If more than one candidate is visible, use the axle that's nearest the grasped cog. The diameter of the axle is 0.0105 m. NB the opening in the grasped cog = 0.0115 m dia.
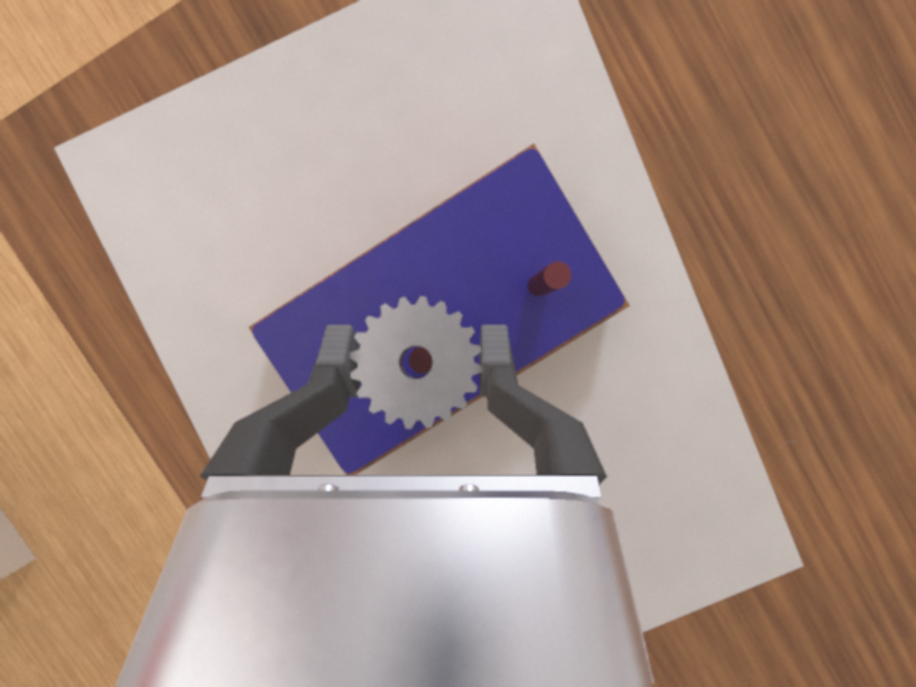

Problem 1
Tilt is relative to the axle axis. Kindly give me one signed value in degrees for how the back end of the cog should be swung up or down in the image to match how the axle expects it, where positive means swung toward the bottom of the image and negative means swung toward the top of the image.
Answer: +5.5°

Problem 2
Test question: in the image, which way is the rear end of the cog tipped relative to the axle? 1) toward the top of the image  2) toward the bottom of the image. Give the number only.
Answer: 1

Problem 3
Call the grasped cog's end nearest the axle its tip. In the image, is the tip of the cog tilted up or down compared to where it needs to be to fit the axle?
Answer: down
